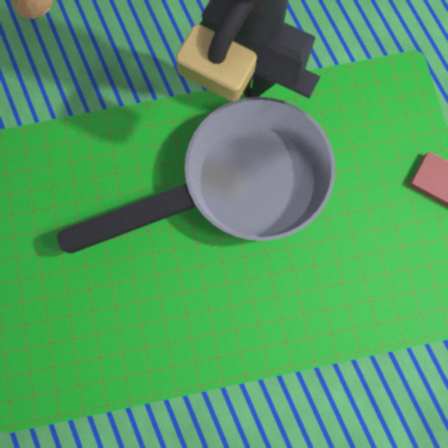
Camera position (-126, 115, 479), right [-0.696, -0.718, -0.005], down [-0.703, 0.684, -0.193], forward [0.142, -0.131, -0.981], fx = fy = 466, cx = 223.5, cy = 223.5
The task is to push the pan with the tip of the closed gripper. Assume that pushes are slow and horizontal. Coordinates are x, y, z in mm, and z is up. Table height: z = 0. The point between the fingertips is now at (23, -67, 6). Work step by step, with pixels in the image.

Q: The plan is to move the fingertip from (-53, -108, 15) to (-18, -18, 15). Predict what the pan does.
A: Center of mass: (249, 179)
Path: (329, 116) to (245, 149)
Looking along the push, its line passes 32 mm right of the center of mass.
Pushing on the right turns it counterclockwise.
Answer: It slides, and turns counterclockwise by about 25° (seen from above).
